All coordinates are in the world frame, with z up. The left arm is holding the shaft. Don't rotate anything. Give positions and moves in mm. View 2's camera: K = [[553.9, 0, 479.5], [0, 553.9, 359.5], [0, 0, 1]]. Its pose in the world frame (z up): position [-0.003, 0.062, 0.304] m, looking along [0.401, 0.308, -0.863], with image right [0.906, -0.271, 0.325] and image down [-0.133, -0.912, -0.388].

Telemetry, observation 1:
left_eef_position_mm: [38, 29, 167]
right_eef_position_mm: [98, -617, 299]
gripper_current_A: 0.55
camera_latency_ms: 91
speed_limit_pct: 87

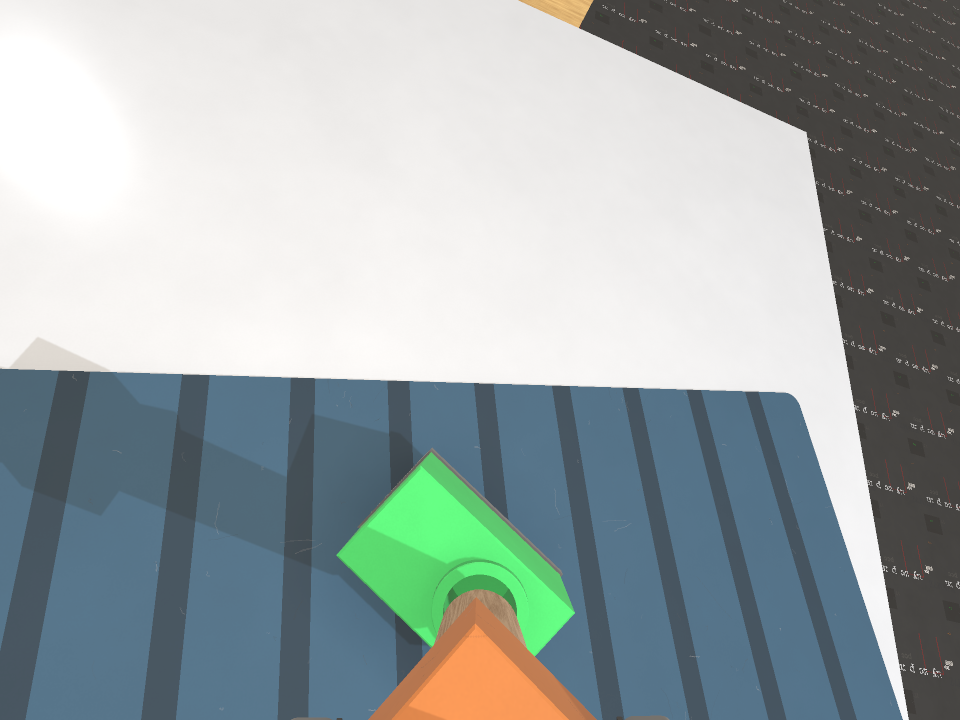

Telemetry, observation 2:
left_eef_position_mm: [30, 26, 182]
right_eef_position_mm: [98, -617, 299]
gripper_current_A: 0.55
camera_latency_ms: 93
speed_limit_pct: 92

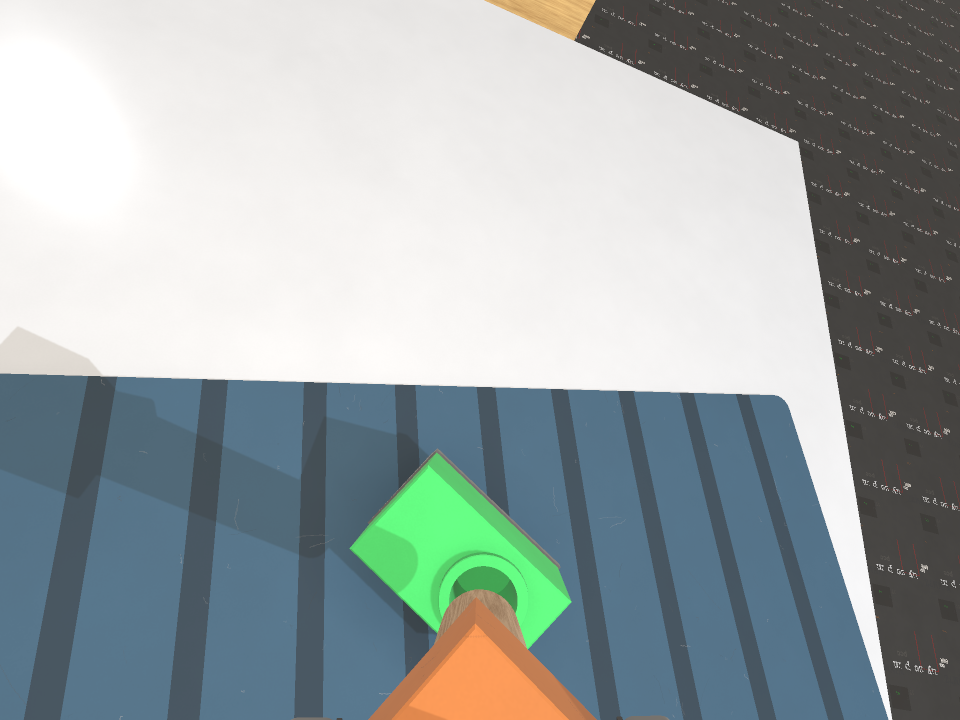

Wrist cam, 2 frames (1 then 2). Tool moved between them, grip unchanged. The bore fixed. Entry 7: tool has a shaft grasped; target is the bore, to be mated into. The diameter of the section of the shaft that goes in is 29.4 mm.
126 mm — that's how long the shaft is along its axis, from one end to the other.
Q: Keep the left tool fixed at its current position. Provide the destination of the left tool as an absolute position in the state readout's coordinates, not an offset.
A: [30, 26, 182]
